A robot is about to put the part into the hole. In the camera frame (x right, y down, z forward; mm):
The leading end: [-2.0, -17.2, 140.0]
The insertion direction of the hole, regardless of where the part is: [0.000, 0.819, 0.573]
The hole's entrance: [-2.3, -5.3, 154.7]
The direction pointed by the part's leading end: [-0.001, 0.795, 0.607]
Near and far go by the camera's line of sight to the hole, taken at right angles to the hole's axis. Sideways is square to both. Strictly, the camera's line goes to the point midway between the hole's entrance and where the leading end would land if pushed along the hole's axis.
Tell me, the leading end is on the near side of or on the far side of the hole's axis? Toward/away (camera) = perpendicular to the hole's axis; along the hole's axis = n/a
Near side
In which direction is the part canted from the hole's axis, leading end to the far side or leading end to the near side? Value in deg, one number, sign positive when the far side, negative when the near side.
+2
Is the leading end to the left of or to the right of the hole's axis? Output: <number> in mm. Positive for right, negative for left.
0
